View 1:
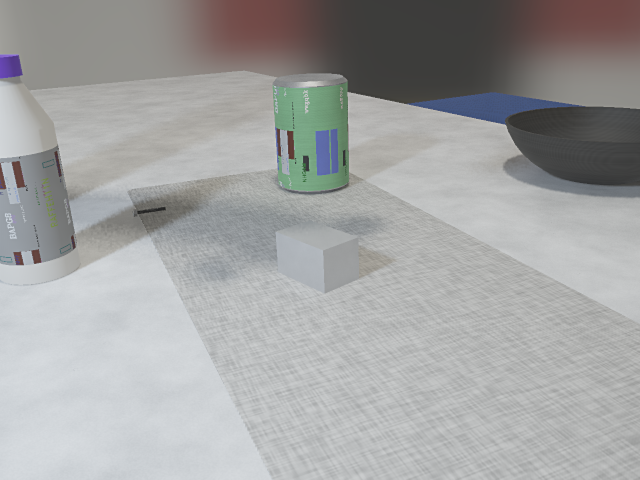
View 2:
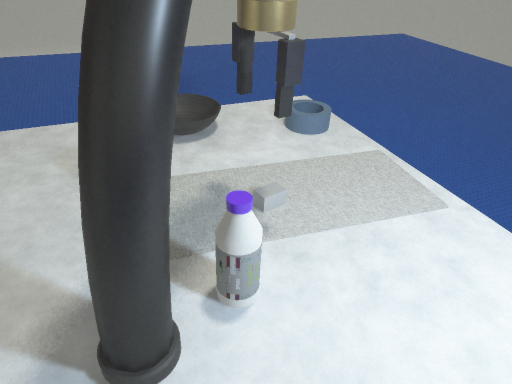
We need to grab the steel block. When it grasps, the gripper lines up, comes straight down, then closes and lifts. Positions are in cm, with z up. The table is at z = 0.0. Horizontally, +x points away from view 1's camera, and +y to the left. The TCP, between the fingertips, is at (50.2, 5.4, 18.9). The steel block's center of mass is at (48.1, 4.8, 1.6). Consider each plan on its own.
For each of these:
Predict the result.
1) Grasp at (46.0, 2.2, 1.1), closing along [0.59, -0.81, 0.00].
It slips out as the fingers close.
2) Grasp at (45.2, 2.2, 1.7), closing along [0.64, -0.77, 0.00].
The fingers miss it, and close on air.
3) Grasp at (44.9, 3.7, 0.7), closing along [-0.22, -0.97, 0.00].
A finger catches its edge, and pushes it aside.
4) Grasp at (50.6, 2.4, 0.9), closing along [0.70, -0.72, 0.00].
A finger hits the steel block on the way in.
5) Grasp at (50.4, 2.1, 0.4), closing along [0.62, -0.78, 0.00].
A finger hits the steel block on the way in.
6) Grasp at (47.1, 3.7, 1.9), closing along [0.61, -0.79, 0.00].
It's held firmly, and lifts cleanly.
